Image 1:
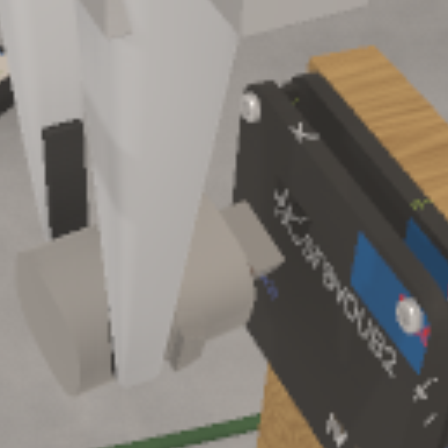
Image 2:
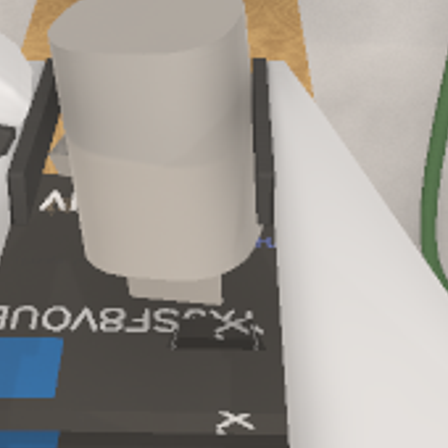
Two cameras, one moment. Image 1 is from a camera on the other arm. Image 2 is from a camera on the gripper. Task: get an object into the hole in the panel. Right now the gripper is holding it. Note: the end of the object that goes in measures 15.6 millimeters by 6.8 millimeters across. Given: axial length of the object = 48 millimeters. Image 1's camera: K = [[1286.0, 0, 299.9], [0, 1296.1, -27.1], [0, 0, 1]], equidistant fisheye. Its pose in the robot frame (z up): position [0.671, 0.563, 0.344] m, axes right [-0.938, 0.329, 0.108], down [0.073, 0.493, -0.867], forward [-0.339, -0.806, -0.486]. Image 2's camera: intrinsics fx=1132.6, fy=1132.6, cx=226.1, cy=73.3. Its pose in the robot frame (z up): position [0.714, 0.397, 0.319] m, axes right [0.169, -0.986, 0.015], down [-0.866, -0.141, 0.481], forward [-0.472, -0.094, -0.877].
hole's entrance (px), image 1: (291, 211)
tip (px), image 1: (262, 239)
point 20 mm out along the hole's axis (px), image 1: (202, 232)
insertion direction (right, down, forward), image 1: [0.89, -0.14, 0.44]
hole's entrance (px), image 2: (215, 333)
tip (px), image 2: (182, 288)
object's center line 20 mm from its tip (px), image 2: (168, 183)
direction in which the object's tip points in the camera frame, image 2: [0.09, 0.90, 0.42]
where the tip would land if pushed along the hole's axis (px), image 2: (181, 332)
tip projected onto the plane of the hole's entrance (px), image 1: (303, 229)
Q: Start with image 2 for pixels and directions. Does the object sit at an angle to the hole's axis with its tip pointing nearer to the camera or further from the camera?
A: nearer
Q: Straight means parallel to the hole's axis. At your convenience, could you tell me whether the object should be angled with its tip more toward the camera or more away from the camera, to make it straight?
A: Away
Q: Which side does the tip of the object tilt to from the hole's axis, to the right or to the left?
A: right
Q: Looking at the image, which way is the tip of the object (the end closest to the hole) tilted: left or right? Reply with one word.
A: right
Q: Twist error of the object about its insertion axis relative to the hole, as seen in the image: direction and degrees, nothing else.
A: clockwise 16°
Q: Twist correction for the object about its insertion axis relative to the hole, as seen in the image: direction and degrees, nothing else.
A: counterclockwise 16°
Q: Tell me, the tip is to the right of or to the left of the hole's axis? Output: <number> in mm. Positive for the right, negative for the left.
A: -5.8
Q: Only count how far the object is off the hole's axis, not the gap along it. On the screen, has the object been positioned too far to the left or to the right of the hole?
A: It has been positioned too far to the left.
